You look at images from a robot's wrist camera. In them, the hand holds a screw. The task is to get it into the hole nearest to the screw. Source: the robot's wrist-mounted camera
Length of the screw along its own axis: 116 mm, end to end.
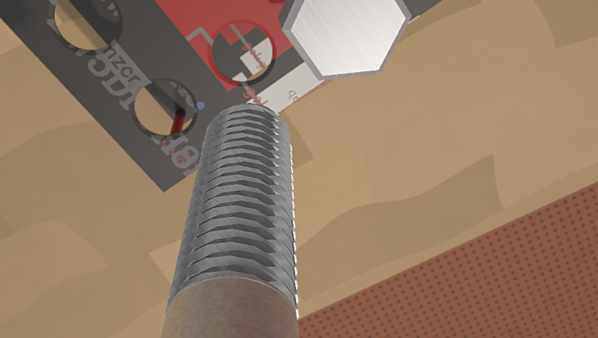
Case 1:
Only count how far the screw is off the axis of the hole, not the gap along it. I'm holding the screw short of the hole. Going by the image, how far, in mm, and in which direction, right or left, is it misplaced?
1.0 mm, right
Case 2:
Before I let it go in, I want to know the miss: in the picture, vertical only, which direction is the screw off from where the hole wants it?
Up
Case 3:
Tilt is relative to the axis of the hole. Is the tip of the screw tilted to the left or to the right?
The tip is tilted to the right.
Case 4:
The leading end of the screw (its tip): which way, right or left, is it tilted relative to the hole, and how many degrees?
Right, 4°
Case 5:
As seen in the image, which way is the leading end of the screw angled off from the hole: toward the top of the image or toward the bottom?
top
